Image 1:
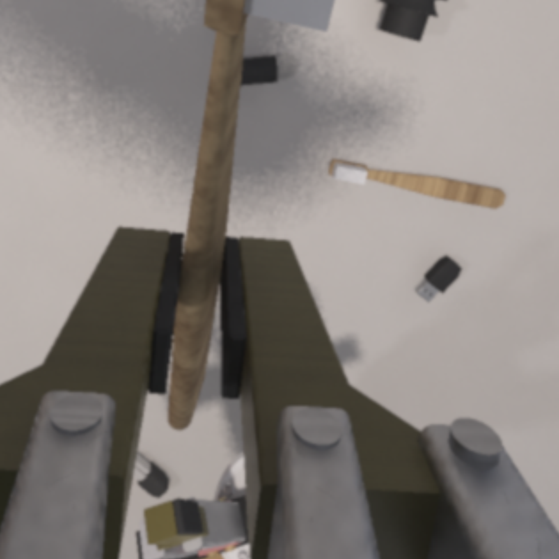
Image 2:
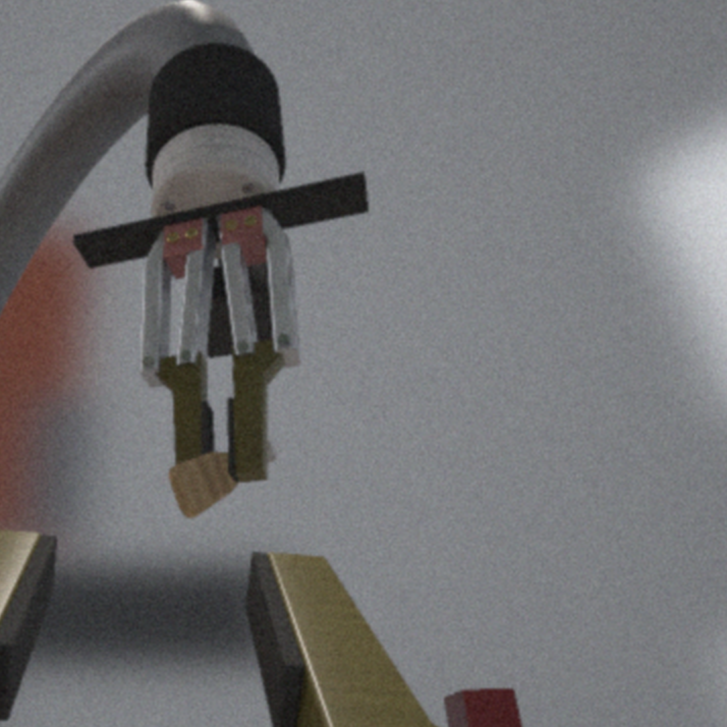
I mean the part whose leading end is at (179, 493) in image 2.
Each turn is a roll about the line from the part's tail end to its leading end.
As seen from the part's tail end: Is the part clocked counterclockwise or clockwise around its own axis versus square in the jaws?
Clockwise
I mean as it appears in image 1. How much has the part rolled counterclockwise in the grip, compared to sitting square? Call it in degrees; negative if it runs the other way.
-13
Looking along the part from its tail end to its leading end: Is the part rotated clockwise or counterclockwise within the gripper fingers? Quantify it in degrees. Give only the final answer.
Clockwise, 13°
